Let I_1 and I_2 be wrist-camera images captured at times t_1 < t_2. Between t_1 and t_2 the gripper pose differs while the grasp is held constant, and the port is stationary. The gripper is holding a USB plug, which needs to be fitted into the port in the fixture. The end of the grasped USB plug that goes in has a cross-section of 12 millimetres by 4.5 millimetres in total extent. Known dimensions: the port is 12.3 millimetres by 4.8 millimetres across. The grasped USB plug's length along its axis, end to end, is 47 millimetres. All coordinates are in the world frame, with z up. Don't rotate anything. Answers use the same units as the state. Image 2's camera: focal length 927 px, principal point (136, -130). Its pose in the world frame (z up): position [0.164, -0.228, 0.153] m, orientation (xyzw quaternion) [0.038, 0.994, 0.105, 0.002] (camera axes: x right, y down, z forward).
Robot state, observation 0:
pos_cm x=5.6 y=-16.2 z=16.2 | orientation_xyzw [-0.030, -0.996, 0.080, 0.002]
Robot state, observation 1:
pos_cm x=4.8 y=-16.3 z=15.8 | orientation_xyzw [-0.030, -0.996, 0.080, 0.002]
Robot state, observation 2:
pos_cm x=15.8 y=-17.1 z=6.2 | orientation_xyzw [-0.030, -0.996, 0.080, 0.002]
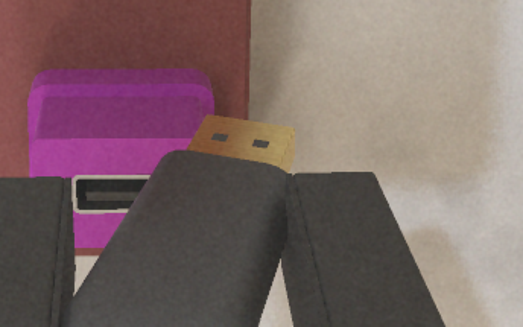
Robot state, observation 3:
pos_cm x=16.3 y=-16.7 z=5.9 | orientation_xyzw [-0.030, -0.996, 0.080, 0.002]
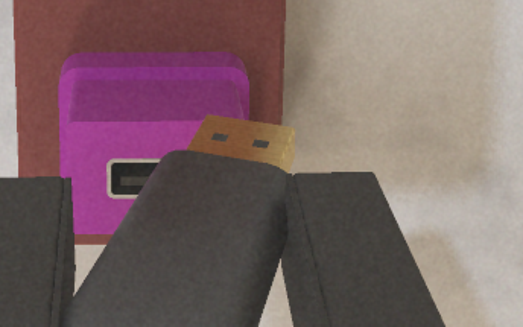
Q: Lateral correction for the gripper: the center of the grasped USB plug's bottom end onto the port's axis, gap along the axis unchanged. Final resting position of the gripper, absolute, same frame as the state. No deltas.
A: x=17.6 y=-16.0 z=5.9
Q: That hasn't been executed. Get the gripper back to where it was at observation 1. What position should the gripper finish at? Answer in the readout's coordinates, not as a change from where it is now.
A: x=4.8 y=-16.3 z=15.8
